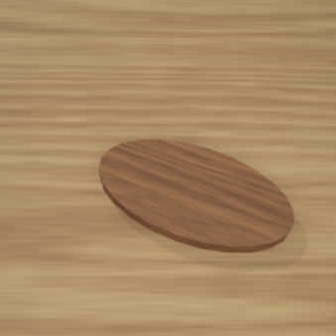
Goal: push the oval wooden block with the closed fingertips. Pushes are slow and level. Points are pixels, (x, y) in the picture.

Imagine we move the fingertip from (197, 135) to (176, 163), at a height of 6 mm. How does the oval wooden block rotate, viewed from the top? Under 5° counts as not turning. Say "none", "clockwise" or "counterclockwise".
counterclockwise
